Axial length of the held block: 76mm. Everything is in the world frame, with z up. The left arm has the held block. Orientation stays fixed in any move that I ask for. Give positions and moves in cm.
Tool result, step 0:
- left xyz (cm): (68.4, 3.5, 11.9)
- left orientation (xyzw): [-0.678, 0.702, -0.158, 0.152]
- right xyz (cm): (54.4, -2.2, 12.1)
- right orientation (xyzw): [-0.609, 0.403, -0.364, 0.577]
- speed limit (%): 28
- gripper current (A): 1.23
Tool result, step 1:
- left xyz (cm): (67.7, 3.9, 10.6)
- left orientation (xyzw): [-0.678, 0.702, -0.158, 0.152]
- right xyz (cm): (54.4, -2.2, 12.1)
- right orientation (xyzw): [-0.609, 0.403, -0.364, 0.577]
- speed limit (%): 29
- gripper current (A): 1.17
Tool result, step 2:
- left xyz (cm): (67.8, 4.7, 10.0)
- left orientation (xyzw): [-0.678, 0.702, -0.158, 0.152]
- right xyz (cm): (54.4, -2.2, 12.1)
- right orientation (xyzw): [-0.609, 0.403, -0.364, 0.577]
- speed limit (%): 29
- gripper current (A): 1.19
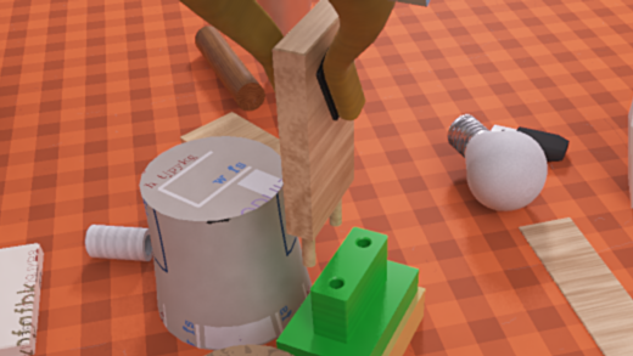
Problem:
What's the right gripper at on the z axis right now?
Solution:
12.1 cm
